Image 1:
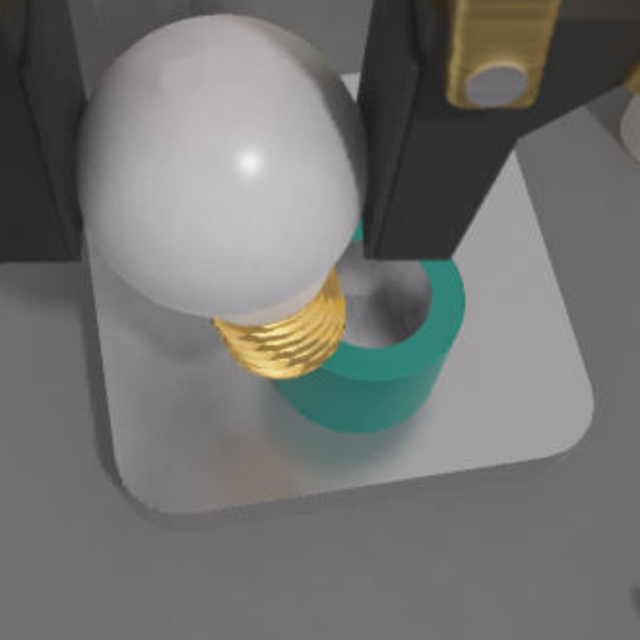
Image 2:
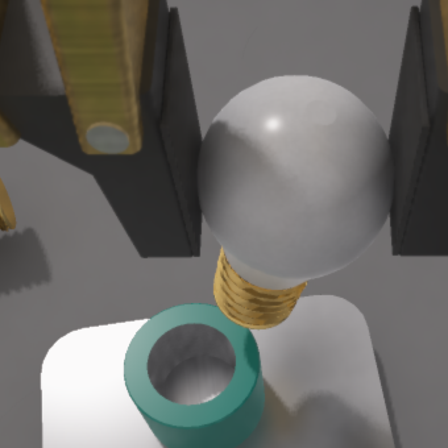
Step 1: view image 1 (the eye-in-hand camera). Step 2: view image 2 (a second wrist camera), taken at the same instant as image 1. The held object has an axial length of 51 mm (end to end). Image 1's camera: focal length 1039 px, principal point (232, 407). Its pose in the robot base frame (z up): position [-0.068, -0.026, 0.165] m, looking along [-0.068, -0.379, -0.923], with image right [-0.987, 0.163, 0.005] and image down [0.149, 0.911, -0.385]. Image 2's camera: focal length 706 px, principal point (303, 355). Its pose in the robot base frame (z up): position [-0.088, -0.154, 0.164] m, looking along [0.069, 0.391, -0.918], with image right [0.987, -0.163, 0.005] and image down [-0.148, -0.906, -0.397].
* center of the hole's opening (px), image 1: (370, 292)
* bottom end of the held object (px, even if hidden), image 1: (285, 324)
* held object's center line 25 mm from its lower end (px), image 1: (244, 225)
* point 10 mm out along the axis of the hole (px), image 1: (379, 257)
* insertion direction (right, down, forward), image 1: [-0.01, 0.38, 0.92]
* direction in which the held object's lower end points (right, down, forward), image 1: [0.23, 0.36, 0.90]
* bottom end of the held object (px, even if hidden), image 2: (254, 293)
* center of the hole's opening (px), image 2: (191, 363)
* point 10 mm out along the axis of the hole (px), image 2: (184, 342)
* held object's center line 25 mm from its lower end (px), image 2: (281, 221)
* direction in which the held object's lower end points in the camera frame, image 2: [-0.24, 0.40, 0.89]
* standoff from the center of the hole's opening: 10.4 mm
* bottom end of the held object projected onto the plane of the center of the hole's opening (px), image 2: (257, 316)
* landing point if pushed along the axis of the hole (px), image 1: (281, 357)
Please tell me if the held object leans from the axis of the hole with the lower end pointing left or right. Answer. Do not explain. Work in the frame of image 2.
left
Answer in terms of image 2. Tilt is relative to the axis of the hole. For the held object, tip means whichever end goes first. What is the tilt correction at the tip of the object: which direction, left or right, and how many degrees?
Right, 13°
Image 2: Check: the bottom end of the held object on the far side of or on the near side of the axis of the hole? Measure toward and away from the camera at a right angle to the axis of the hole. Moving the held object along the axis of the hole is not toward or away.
far side
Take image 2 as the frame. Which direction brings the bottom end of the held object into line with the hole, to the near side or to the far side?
near side
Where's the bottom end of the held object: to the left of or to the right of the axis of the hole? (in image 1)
left
